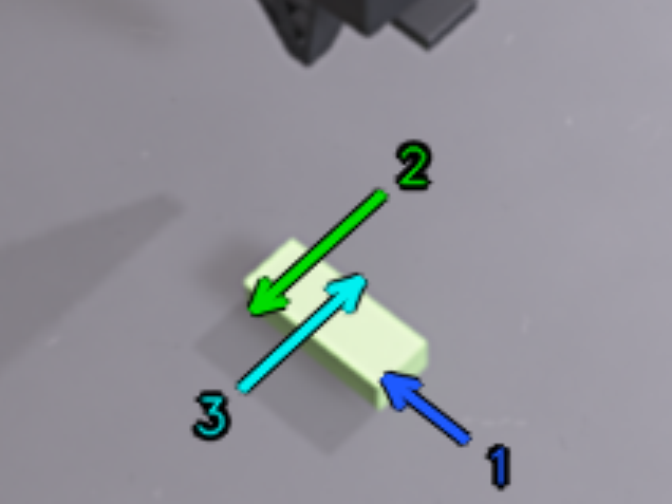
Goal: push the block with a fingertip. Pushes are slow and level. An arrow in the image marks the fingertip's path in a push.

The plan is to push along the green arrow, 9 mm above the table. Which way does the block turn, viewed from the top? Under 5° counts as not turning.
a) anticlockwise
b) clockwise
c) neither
a
